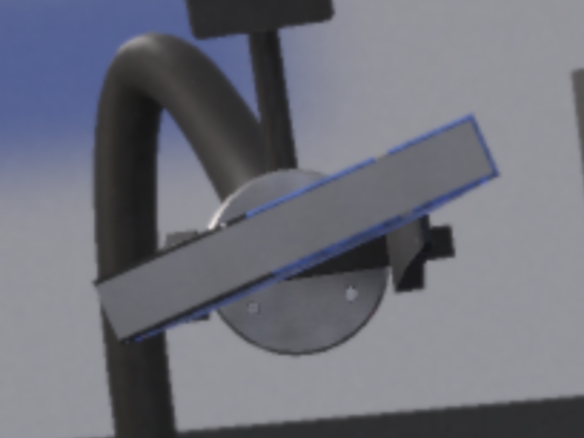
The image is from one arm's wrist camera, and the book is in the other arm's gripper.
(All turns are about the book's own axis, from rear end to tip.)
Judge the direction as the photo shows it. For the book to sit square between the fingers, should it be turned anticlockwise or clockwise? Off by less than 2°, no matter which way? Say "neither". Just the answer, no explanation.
Clockwise
